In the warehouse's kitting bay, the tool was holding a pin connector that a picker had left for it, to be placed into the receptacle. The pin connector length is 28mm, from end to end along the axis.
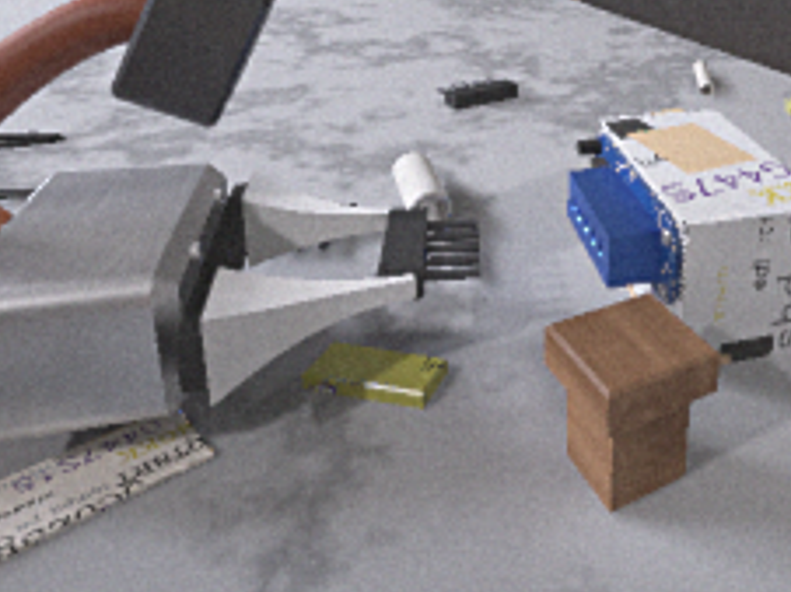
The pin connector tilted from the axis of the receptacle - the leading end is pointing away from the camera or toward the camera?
toward
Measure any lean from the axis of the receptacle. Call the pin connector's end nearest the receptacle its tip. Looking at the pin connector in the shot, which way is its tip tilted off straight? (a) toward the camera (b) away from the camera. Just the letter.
a
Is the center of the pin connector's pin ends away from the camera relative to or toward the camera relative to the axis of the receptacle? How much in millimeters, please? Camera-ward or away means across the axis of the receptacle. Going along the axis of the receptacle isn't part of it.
Can't tell exactly from this view: somewhere between 14.0 mm toward and 6.0 mm away. A closer look or another angle would help.
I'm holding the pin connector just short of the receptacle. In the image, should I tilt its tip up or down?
Up
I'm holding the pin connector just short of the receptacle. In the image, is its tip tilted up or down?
Down
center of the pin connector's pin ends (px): (479, 246)
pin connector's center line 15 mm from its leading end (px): (428, 249)
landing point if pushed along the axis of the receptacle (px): (586, 233)
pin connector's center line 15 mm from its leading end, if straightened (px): (428, 253)
